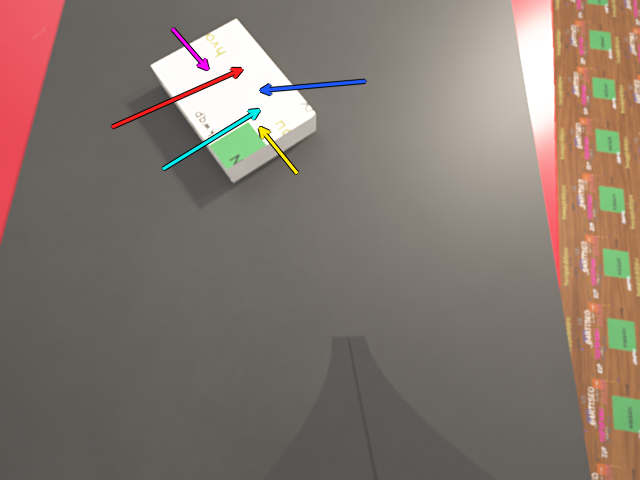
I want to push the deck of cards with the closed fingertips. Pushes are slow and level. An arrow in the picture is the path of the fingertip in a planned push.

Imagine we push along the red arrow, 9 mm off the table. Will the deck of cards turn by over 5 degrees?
Yes.
